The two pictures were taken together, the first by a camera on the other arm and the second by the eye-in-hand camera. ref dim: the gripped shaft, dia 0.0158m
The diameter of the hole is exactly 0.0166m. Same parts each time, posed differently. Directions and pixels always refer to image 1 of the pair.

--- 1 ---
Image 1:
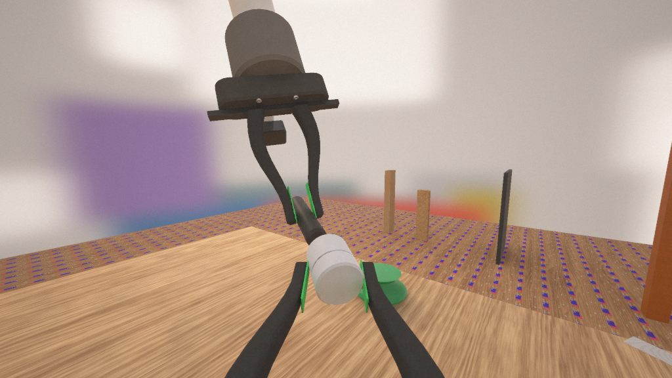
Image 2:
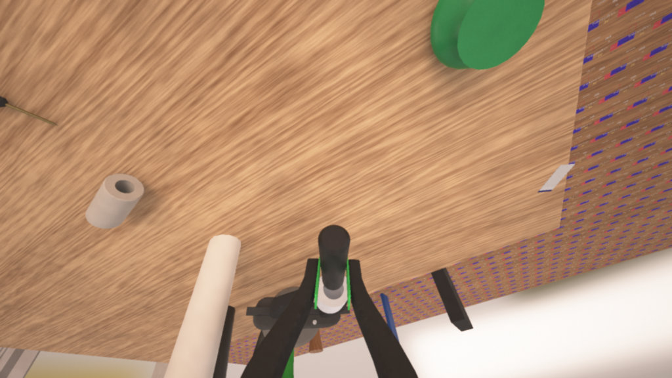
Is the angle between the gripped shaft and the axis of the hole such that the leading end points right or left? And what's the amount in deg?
5.0 deg right
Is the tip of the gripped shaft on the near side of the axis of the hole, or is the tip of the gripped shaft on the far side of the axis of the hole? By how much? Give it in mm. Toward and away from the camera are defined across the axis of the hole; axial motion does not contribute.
0.6 mm to the far side
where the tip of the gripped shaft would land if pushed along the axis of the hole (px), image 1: x=323, y=255

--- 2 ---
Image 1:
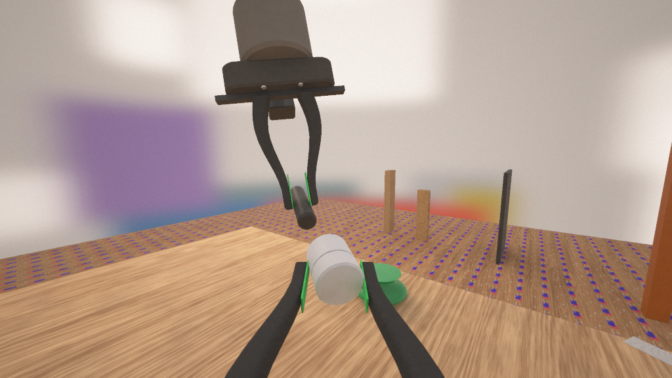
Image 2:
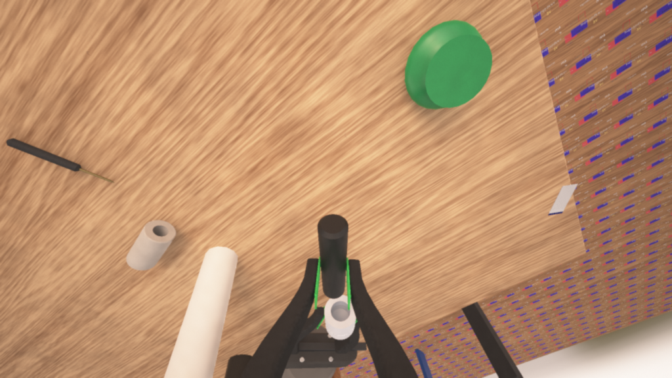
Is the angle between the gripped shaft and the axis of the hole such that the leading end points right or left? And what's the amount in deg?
0.0 deg
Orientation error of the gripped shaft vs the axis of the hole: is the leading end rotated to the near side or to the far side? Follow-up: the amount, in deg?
0.0 deg
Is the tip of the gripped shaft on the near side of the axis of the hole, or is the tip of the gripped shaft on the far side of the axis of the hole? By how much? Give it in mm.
2.4 mm to the near side
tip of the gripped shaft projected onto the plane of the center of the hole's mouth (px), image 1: x=318, y=253

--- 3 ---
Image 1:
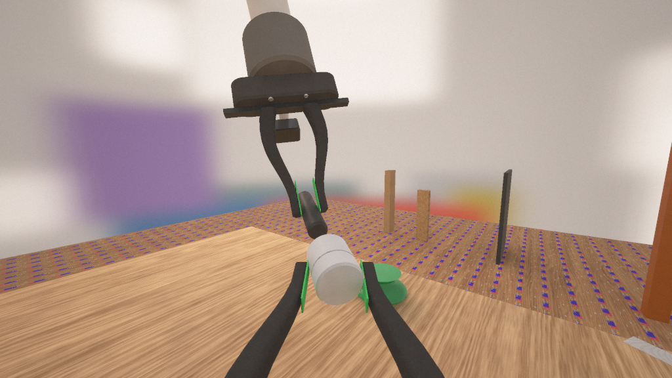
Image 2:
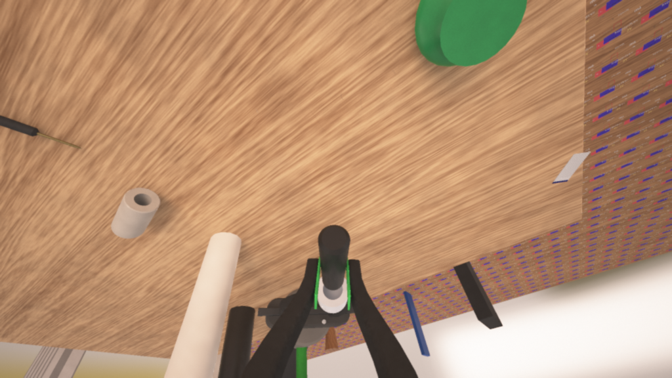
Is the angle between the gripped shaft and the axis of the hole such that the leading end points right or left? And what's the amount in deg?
0.0 deg
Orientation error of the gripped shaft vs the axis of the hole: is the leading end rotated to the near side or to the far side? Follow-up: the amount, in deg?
0.0 deg
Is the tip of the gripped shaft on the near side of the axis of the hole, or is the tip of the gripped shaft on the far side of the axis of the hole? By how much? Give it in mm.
0.0 mm
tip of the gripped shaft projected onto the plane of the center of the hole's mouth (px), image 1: x=327, y=252

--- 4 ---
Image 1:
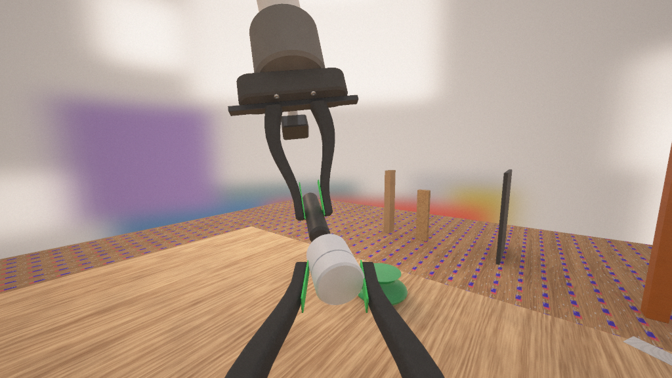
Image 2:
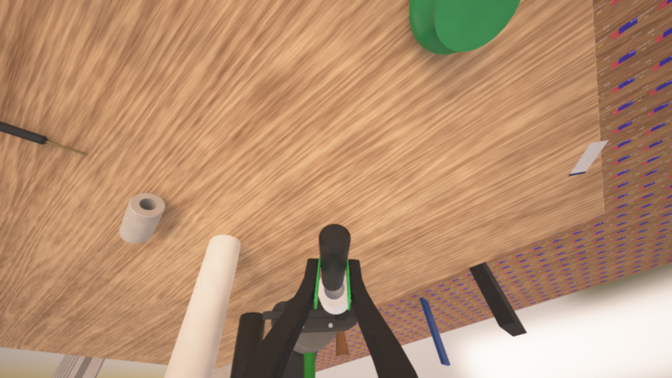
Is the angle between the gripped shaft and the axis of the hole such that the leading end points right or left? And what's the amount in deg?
3.7 deg left
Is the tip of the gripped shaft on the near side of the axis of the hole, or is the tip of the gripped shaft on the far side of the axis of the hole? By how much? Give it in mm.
0.1 mm to the far side
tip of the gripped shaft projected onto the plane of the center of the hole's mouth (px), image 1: x=327, y=253
